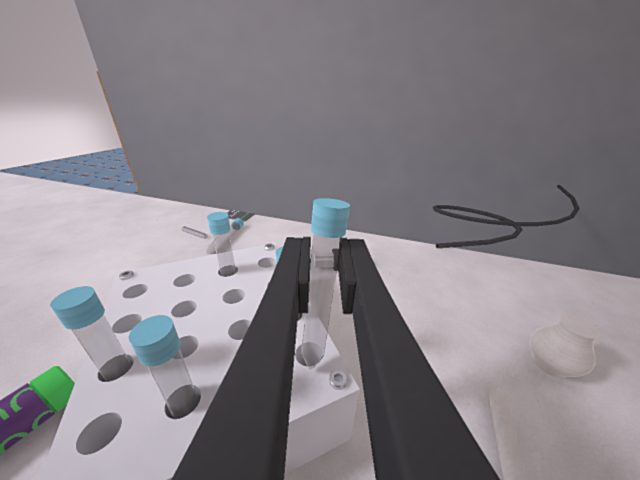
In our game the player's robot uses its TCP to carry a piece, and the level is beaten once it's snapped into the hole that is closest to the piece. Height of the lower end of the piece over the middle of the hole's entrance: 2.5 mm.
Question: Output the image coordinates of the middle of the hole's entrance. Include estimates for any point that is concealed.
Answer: [308, 353]
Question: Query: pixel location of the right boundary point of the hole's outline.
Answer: [322, 353]
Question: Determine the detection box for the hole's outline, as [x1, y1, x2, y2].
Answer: [295, 342, 322, 366]
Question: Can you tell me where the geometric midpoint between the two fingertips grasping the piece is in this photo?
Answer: [324, 251]
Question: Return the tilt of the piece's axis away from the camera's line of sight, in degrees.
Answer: 41 degrees
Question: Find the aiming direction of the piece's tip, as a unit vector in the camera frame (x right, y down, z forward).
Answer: [-0.11, 0.92, 0.38]
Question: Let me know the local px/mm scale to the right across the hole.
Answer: 2.6
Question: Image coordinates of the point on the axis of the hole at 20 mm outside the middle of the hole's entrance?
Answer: [309, 316]
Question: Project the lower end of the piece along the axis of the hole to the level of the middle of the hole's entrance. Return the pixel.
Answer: [310, 371]
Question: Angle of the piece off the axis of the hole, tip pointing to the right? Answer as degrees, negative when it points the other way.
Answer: -5
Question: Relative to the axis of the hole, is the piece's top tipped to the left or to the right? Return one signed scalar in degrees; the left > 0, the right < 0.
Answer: -5
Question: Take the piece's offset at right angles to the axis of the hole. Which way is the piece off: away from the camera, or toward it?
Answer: toward
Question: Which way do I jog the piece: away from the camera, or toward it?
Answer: away
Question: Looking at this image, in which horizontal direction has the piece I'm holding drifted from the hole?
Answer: To the right.
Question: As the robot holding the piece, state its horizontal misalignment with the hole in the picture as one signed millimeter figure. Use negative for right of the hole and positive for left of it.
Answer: -0.8 mm
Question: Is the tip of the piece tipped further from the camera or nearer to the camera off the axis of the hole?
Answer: Nearer
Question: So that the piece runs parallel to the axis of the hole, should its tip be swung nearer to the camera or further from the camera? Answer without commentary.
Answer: Further
